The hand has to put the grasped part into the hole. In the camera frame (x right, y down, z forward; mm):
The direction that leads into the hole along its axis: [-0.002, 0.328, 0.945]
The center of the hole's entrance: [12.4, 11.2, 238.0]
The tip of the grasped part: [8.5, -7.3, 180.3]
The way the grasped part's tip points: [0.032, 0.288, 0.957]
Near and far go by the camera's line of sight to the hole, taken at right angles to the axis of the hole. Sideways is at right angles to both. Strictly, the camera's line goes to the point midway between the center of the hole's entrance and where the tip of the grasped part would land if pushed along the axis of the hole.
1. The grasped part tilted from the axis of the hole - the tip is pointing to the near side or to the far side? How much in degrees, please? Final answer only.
far side, 3°
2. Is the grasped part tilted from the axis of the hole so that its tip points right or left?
right
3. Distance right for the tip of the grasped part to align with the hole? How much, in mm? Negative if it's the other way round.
4
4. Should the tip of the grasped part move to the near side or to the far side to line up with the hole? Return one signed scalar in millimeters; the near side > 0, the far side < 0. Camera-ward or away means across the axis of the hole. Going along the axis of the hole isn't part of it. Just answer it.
-2
